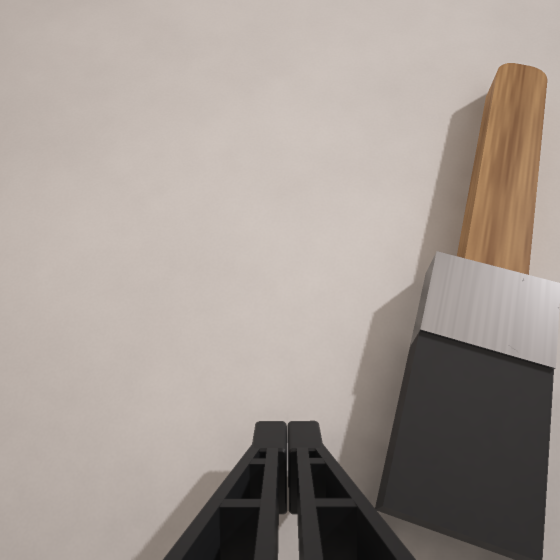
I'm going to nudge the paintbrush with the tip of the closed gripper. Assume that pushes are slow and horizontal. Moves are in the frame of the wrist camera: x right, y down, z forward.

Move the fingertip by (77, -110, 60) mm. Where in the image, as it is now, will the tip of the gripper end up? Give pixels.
(488, 101)

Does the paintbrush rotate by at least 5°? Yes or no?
No
